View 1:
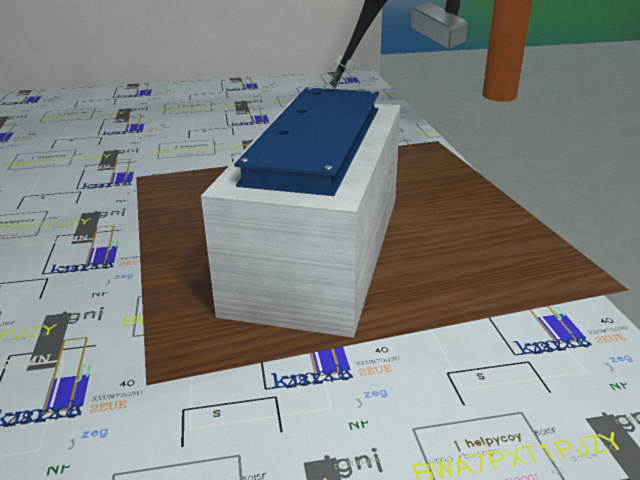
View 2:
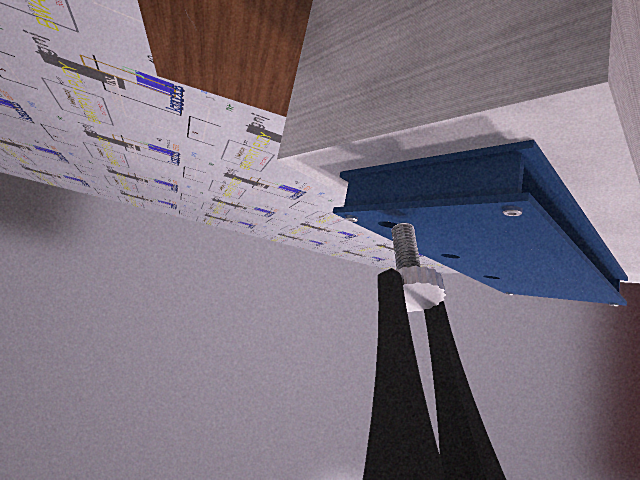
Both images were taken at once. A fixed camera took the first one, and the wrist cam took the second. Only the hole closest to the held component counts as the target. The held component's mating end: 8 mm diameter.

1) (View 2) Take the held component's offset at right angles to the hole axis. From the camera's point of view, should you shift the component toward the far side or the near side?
The far side

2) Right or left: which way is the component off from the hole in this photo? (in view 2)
It's off to the right.

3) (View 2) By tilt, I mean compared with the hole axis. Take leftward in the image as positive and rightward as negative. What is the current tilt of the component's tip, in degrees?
13°

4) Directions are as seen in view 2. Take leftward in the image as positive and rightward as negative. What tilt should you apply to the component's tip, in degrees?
-13°

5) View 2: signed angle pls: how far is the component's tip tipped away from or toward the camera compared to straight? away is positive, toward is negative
+25°

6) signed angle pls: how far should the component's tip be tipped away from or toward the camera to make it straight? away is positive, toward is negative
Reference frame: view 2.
-25°

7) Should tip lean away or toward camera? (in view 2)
toward
